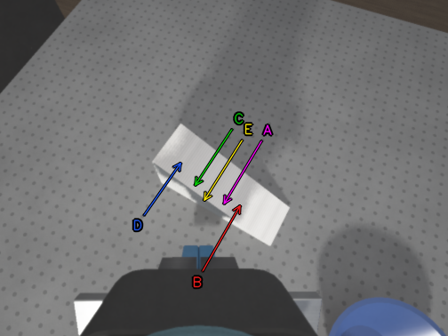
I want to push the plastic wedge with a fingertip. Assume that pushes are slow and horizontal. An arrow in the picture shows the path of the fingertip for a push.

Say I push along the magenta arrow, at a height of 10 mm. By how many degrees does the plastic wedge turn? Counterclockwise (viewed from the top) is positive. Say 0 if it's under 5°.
-46
